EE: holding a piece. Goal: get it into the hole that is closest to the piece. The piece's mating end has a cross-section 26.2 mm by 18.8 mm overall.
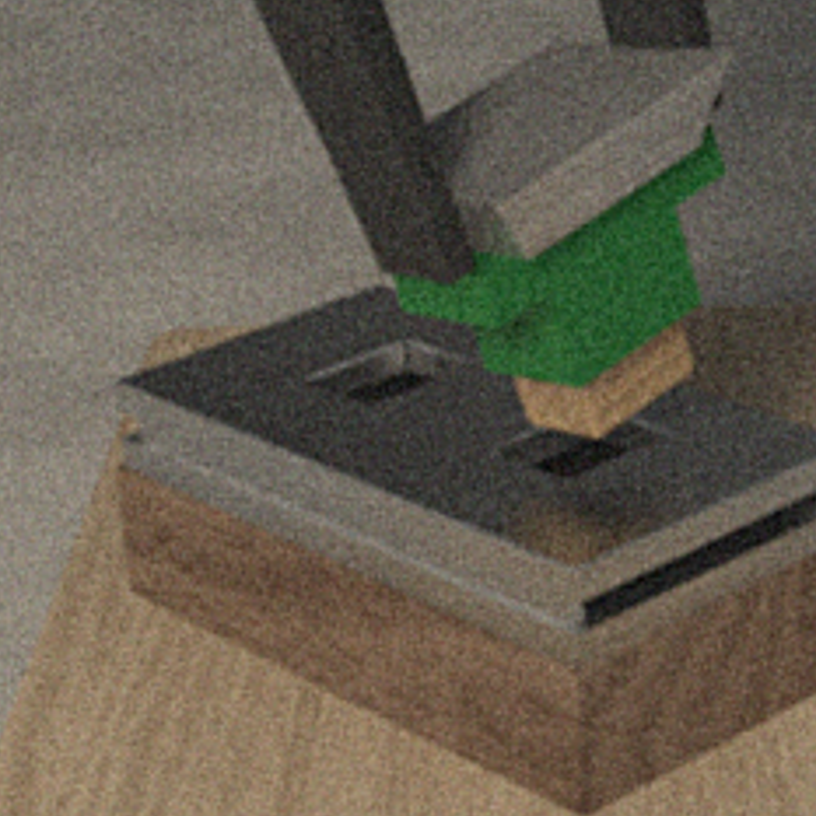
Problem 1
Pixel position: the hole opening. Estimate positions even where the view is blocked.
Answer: (580, 441)
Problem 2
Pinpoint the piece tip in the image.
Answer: (611, 397)
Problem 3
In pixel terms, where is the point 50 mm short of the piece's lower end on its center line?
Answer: (537, 145)
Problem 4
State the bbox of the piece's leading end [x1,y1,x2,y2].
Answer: [531, 358, 693, 438]
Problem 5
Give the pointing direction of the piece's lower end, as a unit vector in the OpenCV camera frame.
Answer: [0.31, 0.83, 0.47]
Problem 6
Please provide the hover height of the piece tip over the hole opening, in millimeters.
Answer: 11.7 mm
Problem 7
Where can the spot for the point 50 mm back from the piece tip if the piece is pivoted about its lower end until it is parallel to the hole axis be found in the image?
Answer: (604, 129)
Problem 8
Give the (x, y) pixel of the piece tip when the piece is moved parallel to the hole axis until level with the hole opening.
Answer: (613, 456)
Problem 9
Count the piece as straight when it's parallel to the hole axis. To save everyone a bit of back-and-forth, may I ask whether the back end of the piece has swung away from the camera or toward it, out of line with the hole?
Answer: Toward
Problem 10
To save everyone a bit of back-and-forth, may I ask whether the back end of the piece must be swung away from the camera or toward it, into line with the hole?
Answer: Away
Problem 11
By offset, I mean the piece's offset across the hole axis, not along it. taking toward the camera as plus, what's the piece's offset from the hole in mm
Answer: +7.5 mm
